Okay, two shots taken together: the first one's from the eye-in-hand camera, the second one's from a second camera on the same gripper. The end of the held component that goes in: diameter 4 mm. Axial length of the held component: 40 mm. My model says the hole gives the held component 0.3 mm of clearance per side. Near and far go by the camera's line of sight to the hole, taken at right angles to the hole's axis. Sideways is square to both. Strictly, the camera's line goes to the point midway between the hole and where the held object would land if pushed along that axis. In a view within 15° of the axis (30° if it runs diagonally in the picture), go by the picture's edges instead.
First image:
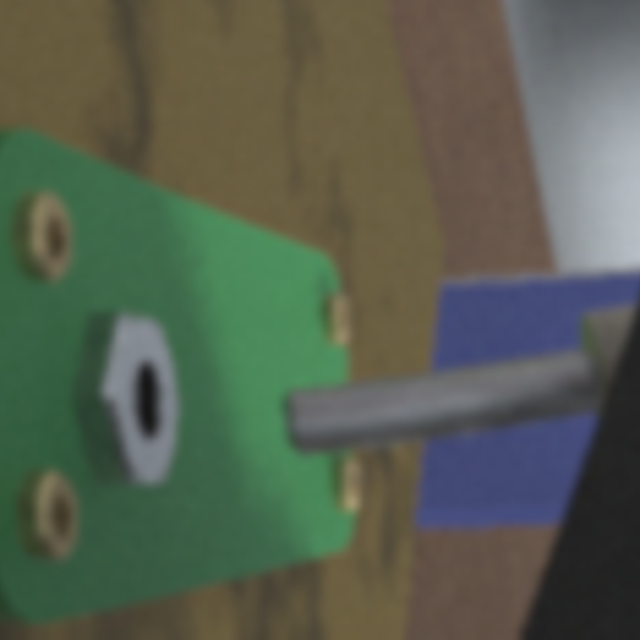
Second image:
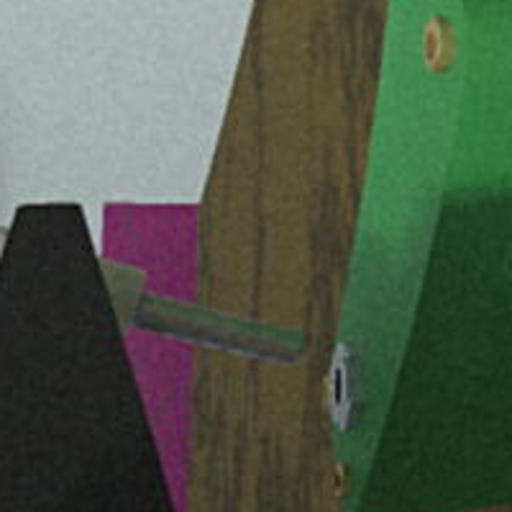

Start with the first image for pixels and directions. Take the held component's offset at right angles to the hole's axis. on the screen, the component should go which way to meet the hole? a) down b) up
b

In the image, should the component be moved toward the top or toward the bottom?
Top

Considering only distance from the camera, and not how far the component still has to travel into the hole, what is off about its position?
It is too far from the camera

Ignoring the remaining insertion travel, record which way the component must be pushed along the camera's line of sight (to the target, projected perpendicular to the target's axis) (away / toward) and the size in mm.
Toward, 8.1 mm

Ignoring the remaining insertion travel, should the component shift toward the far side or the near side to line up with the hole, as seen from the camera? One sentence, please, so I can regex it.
It should shift toward the near side.

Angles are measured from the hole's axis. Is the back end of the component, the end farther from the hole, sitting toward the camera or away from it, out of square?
Away from it

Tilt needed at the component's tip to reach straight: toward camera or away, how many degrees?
Away, 15.0°

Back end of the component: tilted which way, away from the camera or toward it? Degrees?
Away from the camera, 15.0°

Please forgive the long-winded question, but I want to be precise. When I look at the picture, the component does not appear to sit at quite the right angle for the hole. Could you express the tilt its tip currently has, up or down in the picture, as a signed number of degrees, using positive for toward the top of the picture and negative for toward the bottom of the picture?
-6.6°

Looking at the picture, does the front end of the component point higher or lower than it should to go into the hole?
lower

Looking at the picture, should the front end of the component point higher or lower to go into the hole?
higher
